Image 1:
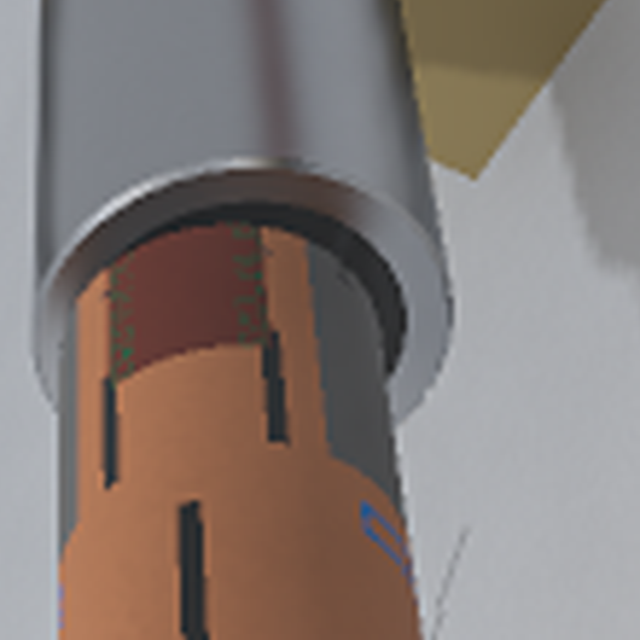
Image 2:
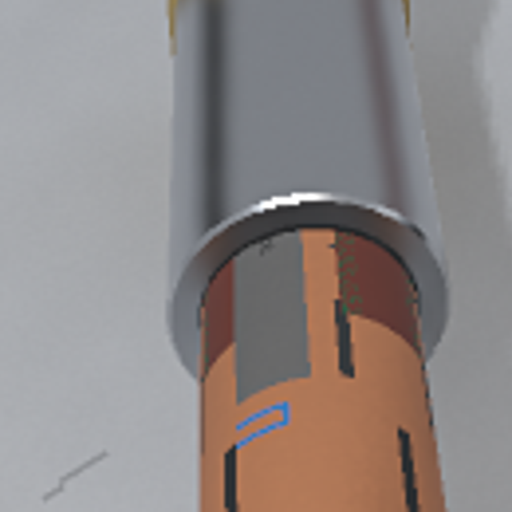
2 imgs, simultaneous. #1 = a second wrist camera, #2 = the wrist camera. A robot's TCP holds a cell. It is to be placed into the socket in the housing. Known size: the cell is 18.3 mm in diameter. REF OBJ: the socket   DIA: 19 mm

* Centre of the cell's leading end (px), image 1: (220, 348)
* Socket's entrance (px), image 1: (244, 334)
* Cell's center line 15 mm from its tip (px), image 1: (234, 561)
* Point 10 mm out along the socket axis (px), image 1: (254, 468)
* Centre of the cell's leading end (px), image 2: (308, 313)
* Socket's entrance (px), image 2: (310, 313)
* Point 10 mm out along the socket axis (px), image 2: (316, 404)
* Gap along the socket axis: 2 mm
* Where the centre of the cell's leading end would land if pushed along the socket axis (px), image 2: (307, 298)
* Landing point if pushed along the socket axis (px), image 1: (219, 325)
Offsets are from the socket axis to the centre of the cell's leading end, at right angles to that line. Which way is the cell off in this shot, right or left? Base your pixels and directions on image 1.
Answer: It's off to the left.
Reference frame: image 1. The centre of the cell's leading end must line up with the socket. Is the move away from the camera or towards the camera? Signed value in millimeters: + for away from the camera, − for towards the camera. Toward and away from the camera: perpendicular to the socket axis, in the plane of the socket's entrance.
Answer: 1
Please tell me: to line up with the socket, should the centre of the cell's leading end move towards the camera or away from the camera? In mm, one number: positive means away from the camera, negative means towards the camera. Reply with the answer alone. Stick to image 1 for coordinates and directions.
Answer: 1
